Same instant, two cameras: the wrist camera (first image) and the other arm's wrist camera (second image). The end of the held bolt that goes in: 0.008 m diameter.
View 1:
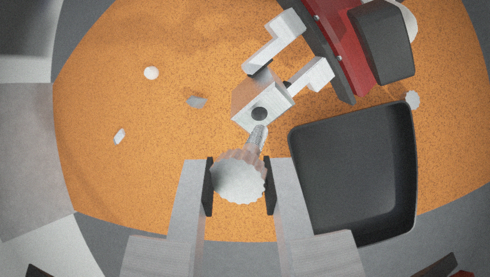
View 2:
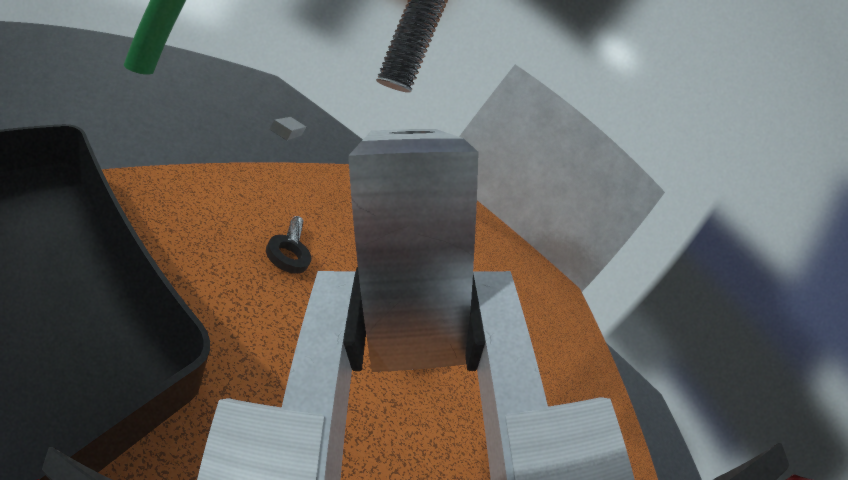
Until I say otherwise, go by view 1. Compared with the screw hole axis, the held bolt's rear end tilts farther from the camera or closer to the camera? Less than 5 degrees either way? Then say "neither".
closer

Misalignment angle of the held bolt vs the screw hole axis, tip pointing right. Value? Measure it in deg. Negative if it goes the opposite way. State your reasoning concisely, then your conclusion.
Tip at (261, 130)
30 mm back along its center line: (247, 159)
If it were straight, that would be at (269, 173)
The difference has a component of 18.5 px left
At about 2.52 px/mm, that's 18.5 / 2.52 = 7.3 mm
Its rear end leans asin(7.3 / 30) = 14° that way, so its tip points right
Final answer: 14

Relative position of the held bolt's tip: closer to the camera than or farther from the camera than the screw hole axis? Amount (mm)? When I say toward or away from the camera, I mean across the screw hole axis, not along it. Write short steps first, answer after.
View 1: tip at (261, 130), screw hole at (259, 113)
View 2: tip at (393, 86), screw hole at (412, 132)
Let g be the gap along the axis, d the offset away from view 1's camera, and s the offset to the right in view 1
s ≈ -0.9 mm
In view 1 it looks 8.8 mm out along the axis: 0.51 g + 0.86 d + 0.01 s = 8.8
In view 2 it looks 9.7 mm out along the axis: 1.0 g + 0.03 d - 0.05 s = 9.7
Solving: g = 9.5 mm, d = 4.6 mm
Final answer: farther, 4.6 mm
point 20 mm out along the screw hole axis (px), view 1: (263, 135)
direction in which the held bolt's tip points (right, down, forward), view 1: [0.26, -0.41, 0.87]
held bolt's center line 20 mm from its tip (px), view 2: (426, 4)
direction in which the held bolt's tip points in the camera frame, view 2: [-0.34, 0.91, 0.26]
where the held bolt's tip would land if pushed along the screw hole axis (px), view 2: (394, 131)
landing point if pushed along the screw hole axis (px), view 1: (259, 121)
